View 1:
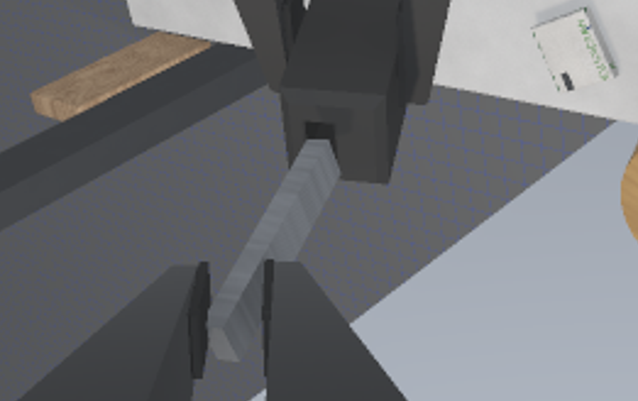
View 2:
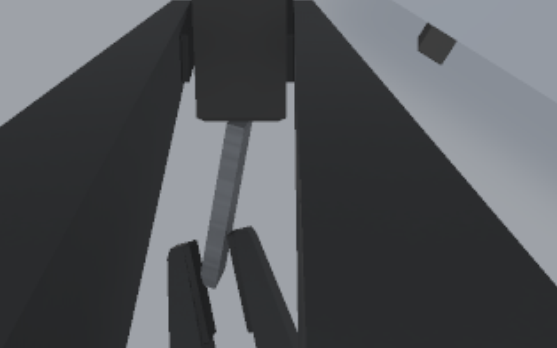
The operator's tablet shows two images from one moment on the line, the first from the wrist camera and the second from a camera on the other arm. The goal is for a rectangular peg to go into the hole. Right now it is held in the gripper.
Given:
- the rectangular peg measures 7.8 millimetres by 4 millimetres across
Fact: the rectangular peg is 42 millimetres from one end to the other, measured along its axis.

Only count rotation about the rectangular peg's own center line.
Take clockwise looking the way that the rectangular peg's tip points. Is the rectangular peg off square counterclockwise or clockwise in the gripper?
Counterclockwise
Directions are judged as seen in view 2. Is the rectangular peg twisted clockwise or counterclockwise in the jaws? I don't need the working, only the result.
Clockwise
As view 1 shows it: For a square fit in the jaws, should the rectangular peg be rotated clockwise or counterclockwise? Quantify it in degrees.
Clockwise, 17°
